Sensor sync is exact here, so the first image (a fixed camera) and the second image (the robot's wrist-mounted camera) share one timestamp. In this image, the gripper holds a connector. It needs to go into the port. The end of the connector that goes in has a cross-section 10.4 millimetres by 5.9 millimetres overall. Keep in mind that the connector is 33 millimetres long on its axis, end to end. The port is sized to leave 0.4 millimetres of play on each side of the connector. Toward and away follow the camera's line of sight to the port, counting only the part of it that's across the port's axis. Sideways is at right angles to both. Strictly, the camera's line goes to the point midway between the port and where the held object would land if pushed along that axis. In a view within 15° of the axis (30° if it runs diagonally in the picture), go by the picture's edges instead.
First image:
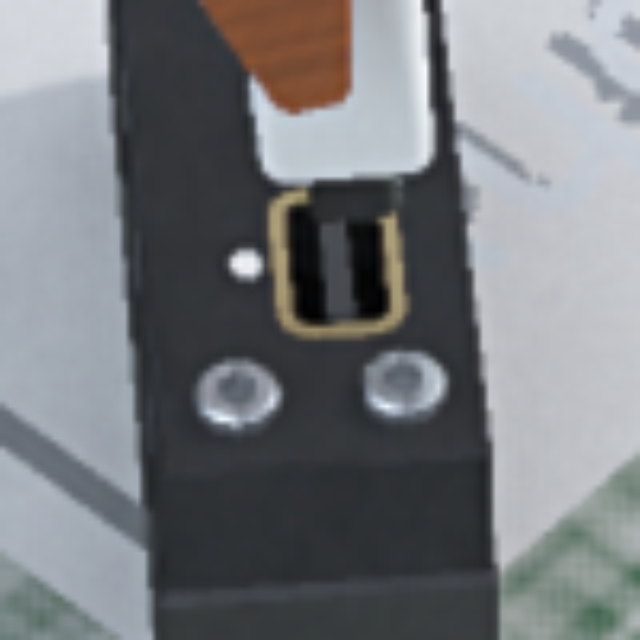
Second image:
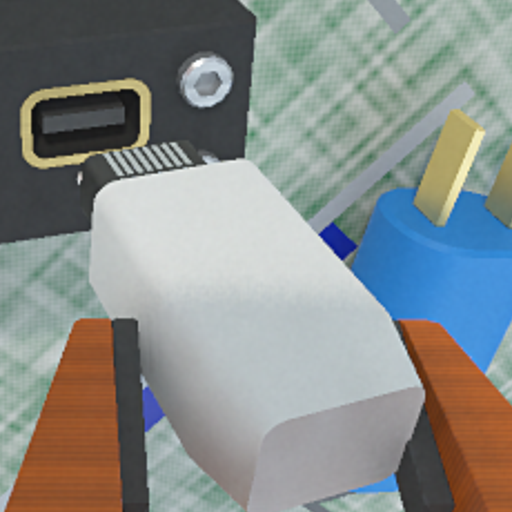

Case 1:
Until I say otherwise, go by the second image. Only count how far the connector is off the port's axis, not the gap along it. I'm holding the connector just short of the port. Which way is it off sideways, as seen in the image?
Right.

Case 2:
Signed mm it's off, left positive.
-1.5 mm

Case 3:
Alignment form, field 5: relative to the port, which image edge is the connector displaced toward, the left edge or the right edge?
Right edge

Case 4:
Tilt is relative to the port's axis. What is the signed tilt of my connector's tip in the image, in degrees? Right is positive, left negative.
-3°

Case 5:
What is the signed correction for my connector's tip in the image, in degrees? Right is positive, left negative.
3°

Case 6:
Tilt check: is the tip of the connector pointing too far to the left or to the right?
left

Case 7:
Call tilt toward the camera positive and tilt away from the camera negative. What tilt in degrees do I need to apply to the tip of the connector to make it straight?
-6°

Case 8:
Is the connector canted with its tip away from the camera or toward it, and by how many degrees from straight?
Tip toward the camera, 6°
